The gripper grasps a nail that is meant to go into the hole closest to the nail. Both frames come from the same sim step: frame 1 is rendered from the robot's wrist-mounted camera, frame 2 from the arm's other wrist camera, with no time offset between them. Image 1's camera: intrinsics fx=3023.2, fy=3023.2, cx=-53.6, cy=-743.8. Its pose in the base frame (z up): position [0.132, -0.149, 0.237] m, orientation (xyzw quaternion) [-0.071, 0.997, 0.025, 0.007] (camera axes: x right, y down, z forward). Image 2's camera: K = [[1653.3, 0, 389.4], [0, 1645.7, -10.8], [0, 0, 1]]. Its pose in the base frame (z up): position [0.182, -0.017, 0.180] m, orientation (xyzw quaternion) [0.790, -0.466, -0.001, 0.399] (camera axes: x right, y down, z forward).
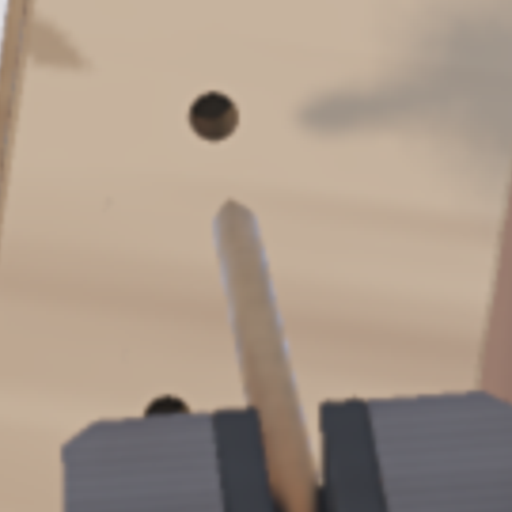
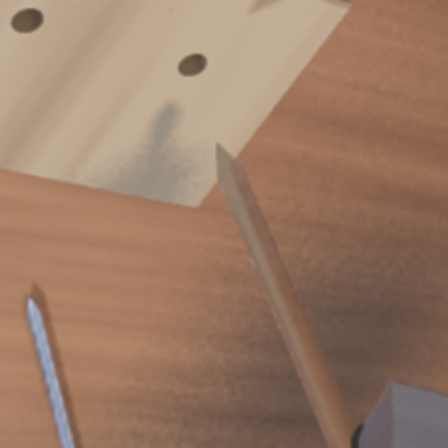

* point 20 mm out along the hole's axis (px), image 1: (243, 260)
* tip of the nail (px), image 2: (217, 144)

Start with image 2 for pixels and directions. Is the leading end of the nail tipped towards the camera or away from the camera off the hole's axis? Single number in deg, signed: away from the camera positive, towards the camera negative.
0
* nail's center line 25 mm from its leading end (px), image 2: (319, 382)
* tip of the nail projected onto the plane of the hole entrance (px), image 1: (215, 133)

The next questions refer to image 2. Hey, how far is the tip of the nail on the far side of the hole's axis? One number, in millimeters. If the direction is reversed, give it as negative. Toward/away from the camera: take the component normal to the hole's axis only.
-0.5
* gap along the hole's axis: 10.0 mm
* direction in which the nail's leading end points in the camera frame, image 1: [0.01, -0.05, 1.00]
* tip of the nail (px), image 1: (229, 201)
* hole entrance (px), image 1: (213, 116)
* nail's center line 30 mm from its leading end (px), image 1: (289, 476)
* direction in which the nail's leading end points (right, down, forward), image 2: [-0.37, -0.63, 0.68]
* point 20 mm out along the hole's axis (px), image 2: (265, 231)
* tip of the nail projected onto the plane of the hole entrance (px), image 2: (183, 64)

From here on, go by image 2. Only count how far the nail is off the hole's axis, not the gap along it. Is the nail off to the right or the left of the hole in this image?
The left
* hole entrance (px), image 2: (192, 65)
